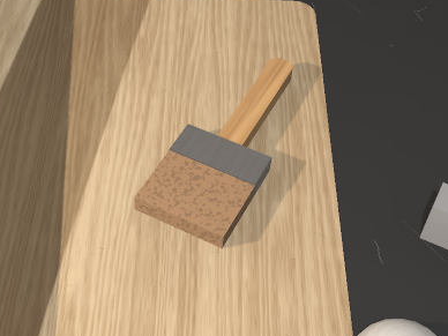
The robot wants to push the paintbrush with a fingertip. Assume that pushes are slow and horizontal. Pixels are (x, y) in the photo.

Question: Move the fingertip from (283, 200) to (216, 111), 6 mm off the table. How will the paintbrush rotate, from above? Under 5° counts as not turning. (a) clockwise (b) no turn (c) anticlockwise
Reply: c
